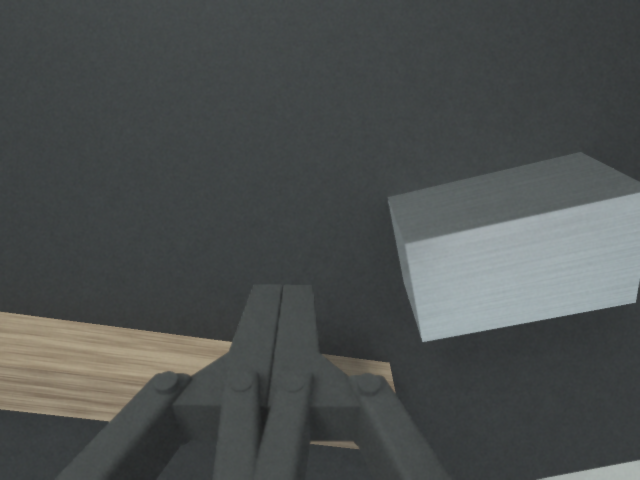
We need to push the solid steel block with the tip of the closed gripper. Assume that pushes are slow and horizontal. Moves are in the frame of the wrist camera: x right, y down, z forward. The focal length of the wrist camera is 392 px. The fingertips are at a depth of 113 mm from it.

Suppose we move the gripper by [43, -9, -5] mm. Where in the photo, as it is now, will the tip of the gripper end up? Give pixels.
[439, 270]

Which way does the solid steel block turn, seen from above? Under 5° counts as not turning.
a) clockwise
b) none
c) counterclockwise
b
